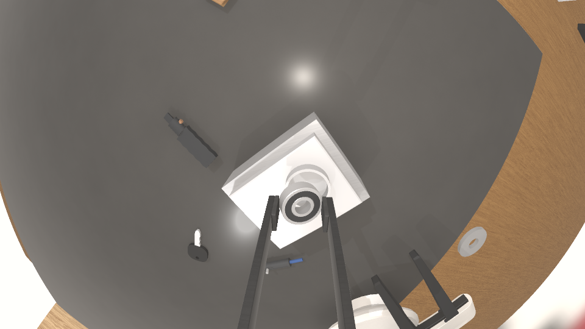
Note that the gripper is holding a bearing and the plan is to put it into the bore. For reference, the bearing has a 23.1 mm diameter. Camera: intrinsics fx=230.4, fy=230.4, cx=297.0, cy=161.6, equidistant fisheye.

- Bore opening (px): (307, 190)
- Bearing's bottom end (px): (299, 200)
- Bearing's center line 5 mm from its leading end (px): (301, 204)
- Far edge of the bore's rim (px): (307, 207)
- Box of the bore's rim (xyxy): [287, 171, 328, 207]
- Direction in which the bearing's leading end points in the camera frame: [-0.28, -0.36, 0.89]
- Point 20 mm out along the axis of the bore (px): (308, 208)
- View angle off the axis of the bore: 28°
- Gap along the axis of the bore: 9 mm
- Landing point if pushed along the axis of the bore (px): (299, 192)
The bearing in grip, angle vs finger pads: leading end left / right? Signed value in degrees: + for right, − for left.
-18
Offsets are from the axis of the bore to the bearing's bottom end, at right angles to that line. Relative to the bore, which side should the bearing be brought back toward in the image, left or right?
Right
